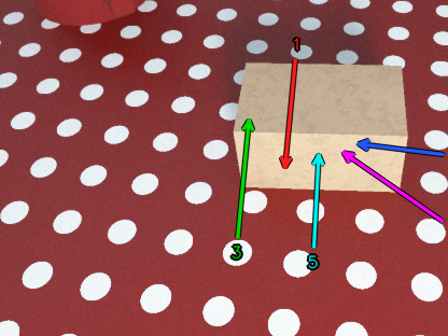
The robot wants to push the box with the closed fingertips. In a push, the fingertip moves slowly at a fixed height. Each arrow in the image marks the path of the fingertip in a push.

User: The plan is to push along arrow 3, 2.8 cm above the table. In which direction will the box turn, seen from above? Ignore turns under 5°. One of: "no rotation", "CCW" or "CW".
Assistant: CW
